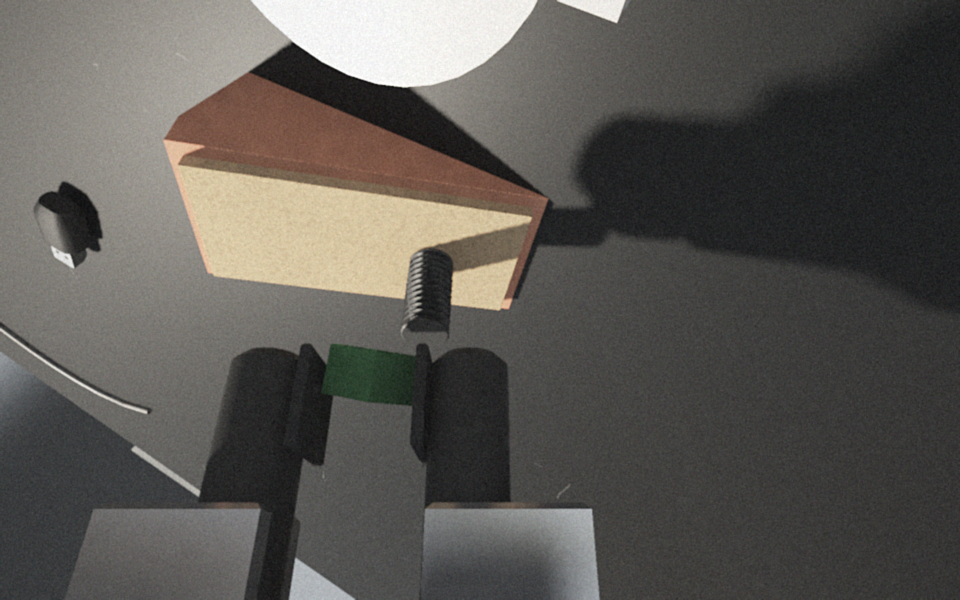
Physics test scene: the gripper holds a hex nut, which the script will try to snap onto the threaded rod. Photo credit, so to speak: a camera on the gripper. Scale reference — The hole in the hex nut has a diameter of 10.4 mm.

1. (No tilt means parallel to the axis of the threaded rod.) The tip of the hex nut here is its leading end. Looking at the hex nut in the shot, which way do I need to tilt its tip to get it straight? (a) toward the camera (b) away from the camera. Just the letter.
b

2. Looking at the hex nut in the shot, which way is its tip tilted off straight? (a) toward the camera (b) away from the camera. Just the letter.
a

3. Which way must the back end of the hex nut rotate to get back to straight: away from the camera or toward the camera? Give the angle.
Toward the camera, 32.6°

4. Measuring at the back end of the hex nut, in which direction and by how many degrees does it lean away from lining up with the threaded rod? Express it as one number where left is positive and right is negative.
+2.8°

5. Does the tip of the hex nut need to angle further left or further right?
Further left

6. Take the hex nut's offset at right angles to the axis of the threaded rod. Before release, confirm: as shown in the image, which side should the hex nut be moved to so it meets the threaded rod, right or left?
Right

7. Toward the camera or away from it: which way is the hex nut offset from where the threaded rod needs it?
Toward
